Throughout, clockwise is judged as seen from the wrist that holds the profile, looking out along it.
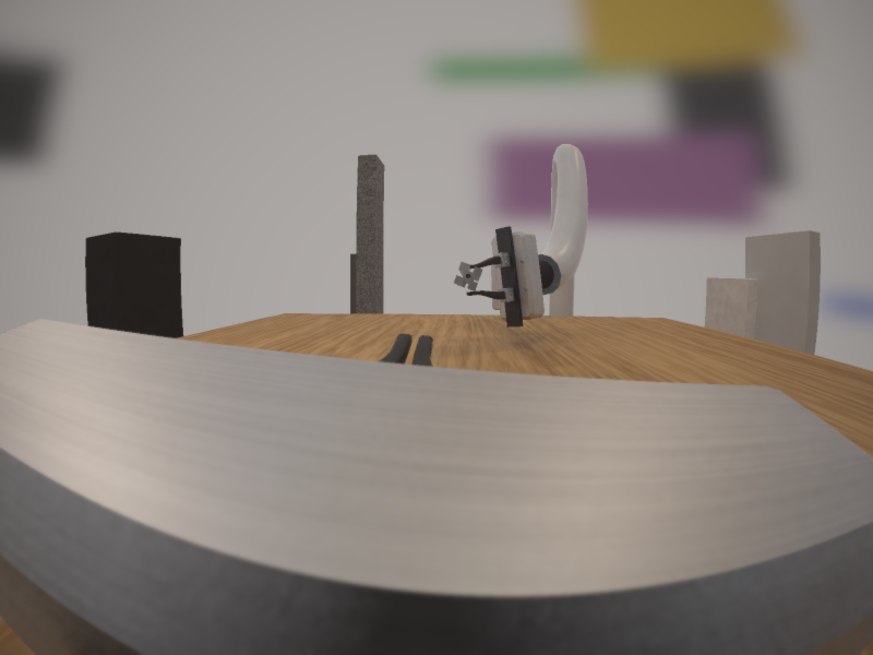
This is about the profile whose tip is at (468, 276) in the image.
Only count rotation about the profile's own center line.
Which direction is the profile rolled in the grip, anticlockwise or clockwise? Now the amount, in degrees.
Anticlockwise, 27°
